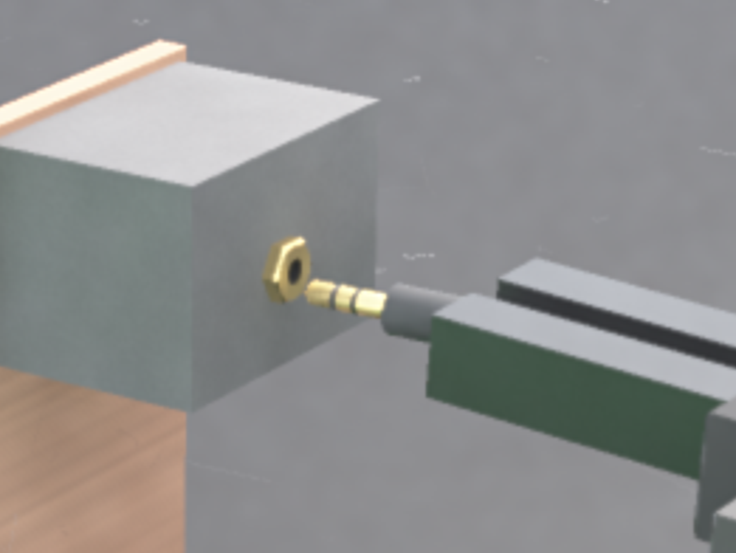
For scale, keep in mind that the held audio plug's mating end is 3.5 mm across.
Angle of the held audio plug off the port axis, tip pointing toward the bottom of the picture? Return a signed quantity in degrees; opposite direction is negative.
0.8
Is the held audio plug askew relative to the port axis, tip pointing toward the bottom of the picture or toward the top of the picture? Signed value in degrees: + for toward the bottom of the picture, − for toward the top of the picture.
0.8
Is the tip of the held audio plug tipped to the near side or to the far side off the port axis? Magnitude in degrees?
Near side, 0.1°
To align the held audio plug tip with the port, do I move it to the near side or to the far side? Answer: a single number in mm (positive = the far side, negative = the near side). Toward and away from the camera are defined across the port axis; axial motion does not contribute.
-1.1
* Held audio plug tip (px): [310, 292]
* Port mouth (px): [294, 271]
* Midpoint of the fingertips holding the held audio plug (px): [481, 326]
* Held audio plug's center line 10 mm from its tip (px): [370, 304]
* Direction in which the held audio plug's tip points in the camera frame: [-0.80, -0.20, 0.57]
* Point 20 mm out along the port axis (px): [413, 298]
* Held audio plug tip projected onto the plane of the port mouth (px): [294, 288]
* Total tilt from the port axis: 0.8°
